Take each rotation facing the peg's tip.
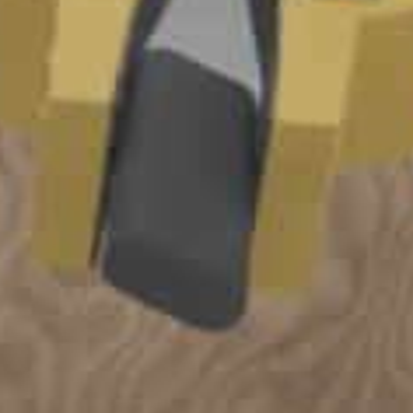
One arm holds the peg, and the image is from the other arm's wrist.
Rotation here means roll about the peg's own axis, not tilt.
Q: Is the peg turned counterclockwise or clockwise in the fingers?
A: clockwise
